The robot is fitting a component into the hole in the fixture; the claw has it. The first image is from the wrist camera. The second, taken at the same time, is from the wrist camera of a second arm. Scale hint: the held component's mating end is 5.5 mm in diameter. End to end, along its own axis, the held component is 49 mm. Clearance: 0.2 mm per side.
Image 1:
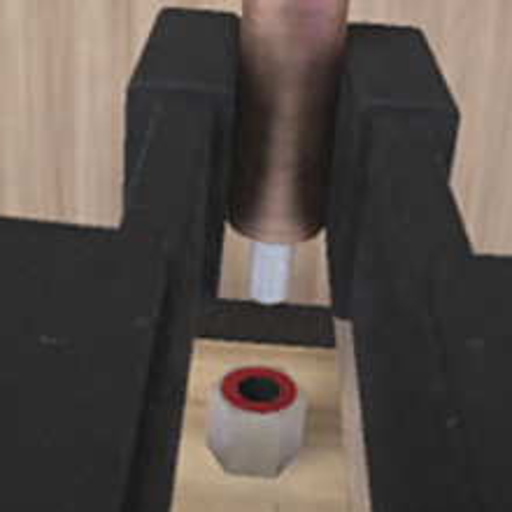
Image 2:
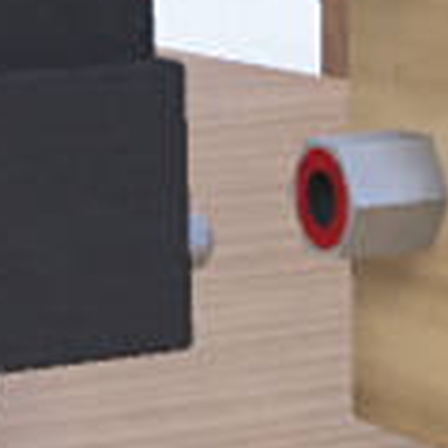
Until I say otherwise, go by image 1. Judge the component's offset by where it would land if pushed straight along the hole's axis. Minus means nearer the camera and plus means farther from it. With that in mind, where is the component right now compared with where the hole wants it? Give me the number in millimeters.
+2.8 mm
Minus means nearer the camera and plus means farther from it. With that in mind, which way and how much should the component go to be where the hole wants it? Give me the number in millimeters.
-2.8 mm
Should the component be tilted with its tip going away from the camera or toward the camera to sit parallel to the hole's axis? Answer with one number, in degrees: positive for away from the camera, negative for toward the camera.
0
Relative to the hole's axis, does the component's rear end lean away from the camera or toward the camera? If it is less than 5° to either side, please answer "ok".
ok
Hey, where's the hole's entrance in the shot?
[258, 389]
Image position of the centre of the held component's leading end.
[267, 295]
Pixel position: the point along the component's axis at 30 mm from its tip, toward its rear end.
[289, 74]
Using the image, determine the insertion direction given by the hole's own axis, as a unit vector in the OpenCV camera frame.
[-0.08, 0.95, 0.29]
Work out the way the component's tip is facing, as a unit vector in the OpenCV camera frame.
[-0.08, 0.95, 0.29]
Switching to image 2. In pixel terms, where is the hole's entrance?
[321, 198]
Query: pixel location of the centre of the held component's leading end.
[203, 240]
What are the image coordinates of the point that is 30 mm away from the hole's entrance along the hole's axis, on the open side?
[42, 227]
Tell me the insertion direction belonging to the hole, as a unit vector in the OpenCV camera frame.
[0.84, -0.16, 0.53]
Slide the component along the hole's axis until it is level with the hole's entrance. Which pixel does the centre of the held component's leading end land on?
[321, 227]
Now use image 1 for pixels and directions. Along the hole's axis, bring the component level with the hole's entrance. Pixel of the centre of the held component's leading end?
[259, 376]
